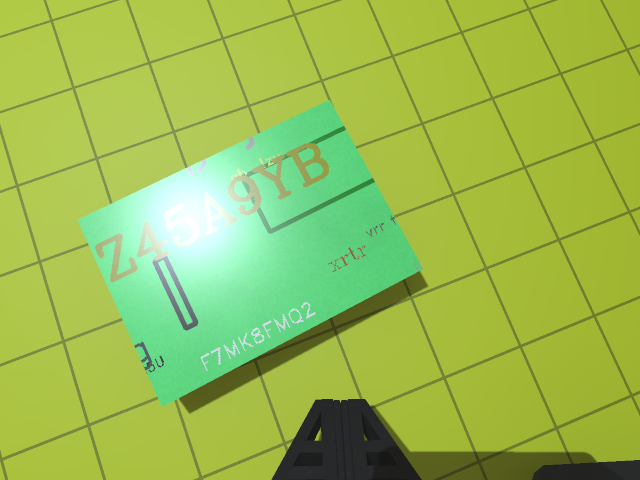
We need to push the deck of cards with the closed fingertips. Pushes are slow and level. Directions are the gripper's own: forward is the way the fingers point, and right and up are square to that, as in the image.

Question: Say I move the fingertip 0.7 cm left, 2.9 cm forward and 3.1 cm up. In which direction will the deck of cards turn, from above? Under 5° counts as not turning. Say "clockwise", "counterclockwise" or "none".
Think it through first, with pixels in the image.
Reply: The push goes from (339, 406) to (316, 260).
In the image, it goes mostly up.
The center of mass is at (253, 248).
The push's line passes right of the center of mass.
Pushing up, right of the center of mass, turns it counterclockwise.
Answer: counterclockwise

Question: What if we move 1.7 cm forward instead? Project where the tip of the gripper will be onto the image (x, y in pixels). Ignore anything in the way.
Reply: (337, 363)

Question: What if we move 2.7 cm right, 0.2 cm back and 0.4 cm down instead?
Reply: (434, 421)
